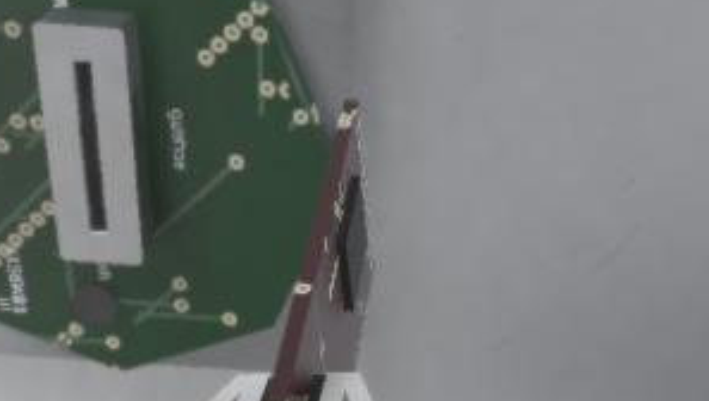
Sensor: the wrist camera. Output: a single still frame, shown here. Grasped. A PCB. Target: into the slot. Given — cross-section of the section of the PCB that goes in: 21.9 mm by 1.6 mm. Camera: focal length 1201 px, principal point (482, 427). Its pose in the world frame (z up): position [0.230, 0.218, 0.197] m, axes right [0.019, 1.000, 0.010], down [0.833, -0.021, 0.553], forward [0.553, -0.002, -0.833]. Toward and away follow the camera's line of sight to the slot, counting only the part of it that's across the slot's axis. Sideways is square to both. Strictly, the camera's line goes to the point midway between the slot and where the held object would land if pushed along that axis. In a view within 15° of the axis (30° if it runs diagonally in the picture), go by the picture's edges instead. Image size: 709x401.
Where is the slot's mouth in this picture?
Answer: (90, 150)
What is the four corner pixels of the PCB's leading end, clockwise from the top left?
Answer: (345, 98), (359, 98), (375, 262), (362, 262)
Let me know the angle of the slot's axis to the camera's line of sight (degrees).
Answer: 26
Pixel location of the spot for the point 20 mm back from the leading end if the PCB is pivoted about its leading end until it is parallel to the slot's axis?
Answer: (346, 259)
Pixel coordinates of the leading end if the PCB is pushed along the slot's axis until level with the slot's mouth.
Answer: (368, 144)
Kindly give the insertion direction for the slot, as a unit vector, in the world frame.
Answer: [0.00, 0.00, -1.00]
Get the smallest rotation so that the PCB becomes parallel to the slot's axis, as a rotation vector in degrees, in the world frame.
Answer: [-3, -9, 0]
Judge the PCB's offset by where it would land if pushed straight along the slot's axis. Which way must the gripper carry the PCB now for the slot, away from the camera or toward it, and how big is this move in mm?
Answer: Away from the camera, 17.7 mm.
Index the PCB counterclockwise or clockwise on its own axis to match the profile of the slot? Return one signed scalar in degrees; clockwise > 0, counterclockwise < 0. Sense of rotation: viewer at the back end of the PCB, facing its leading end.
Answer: 6
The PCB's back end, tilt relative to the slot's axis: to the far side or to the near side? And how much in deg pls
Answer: 10° to the far side
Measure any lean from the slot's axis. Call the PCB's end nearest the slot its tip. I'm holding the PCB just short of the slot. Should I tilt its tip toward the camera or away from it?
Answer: Away from the camera.
